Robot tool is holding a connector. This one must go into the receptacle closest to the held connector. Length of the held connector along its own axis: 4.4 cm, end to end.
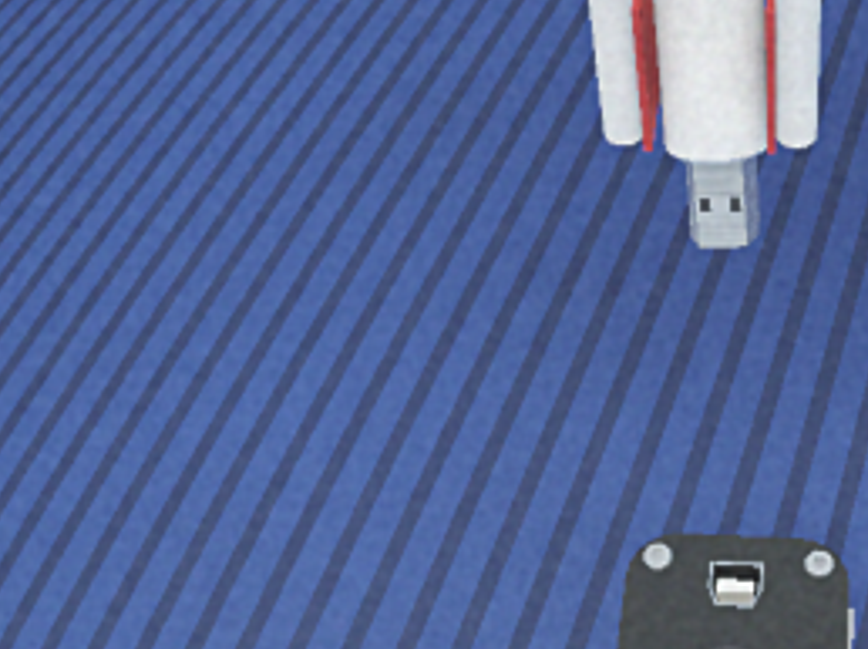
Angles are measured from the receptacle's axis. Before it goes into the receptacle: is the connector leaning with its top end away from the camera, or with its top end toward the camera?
away

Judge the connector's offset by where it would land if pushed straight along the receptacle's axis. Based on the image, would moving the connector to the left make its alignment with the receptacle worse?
No

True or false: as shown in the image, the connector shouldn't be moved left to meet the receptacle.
False
